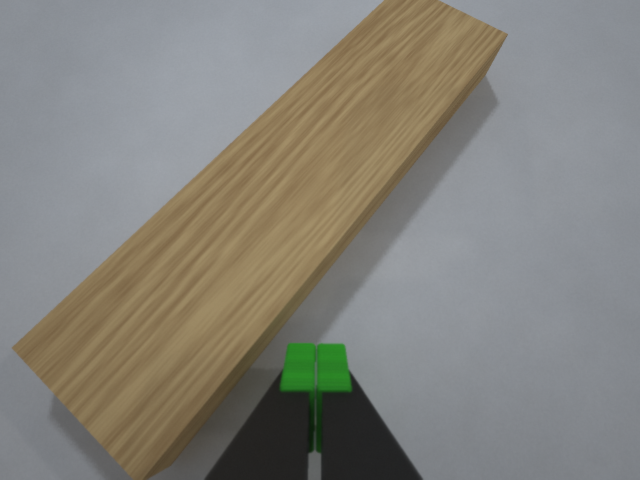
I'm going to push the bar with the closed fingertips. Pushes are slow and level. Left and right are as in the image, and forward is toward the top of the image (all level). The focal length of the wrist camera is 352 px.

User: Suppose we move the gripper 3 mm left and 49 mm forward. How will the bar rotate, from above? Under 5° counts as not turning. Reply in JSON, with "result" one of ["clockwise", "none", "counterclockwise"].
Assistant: {"result": "clockwise"}

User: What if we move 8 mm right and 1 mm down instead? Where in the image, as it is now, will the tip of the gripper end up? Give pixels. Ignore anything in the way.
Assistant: [347, 371]
